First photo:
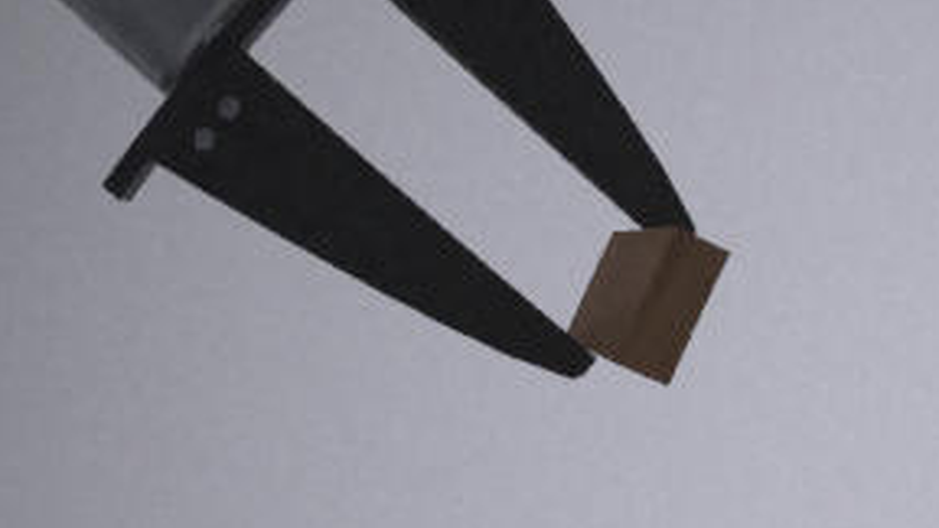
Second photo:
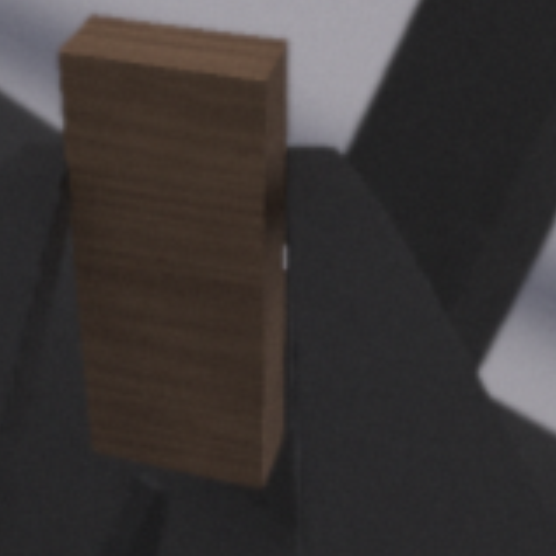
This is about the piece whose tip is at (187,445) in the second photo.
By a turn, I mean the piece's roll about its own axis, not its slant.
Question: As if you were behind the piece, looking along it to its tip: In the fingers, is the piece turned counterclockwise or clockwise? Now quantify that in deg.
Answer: 16° clockwise
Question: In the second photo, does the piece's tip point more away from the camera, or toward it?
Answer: Away
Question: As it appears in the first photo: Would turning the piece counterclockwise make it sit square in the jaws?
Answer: No
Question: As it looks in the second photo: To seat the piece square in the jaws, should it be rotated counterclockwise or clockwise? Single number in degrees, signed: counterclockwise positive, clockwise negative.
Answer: 16
